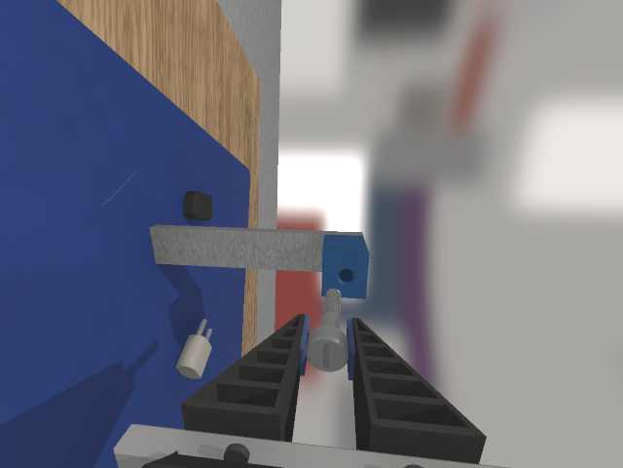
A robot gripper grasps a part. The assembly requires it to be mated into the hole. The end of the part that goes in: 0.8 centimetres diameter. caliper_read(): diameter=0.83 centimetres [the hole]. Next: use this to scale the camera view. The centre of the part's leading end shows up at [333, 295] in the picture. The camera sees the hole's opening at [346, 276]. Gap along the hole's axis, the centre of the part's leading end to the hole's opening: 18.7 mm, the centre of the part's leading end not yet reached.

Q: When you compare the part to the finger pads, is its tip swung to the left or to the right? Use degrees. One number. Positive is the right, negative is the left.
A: +3
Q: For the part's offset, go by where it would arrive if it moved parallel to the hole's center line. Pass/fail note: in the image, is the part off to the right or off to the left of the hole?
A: Off to the left
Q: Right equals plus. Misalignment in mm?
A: -7.1 mm
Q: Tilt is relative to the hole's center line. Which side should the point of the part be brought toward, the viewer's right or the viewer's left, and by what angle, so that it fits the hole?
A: The viewer's left, 3°
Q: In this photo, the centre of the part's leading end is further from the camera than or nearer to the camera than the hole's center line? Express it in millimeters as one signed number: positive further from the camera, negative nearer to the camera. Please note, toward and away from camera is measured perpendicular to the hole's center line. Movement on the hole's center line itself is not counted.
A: +0.6
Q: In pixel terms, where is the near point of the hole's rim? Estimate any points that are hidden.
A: [345, 269]
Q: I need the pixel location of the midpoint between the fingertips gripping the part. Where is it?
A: [327, 328]
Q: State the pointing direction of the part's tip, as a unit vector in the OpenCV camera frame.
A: [0.16, -0.27, 0.95]
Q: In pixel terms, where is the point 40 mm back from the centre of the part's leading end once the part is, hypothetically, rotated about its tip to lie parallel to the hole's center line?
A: [333, 354]
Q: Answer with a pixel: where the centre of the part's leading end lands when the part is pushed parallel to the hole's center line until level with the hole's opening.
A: [333, 277]
